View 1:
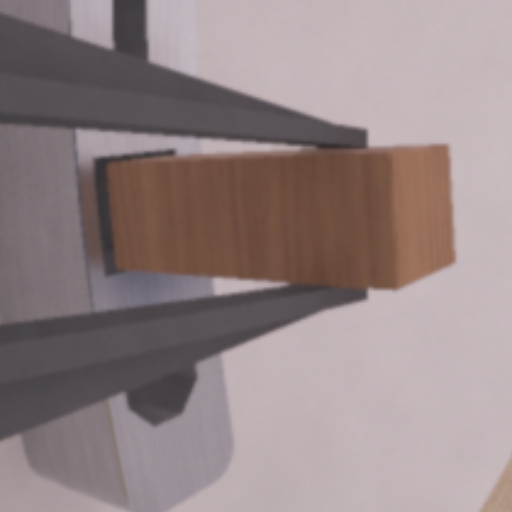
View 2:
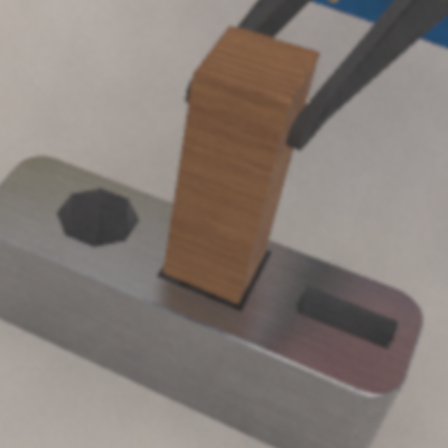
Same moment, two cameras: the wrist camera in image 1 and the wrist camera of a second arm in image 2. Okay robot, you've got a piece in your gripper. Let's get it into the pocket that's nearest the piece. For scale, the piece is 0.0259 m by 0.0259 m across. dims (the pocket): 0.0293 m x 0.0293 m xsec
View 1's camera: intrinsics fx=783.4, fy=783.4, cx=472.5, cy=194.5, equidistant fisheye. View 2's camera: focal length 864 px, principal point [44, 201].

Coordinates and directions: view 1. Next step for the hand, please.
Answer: It's lined up and straight, so guide it straight in.

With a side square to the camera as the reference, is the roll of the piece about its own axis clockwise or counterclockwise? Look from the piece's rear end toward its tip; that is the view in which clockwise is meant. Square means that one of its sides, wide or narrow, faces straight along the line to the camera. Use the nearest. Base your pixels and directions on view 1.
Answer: Counterclockwise

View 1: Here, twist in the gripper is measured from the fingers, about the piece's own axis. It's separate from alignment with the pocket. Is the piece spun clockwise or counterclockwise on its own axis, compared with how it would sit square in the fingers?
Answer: Counterclockwise
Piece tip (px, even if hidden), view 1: [147, 209]
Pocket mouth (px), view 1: [141, 209]
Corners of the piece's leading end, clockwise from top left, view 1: [107, 165], [177, 157], [185, 249], [117, 266]
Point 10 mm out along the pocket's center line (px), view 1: [167, 210]
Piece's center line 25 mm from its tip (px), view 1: [218, 210]
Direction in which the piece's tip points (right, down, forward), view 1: [-0.92, 0.00, 0.40]
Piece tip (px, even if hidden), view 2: [214, 262]
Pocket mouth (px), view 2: [215, 263]
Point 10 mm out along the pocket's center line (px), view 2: [219, 243]
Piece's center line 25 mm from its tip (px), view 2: [226, 208]
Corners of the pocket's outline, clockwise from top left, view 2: [191, 220], [272, 251], [241, 312], [156, 276]
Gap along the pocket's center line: 2 mm
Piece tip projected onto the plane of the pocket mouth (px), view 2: [214, 265]
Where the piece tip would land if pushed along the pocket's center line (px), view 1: [143, 209]
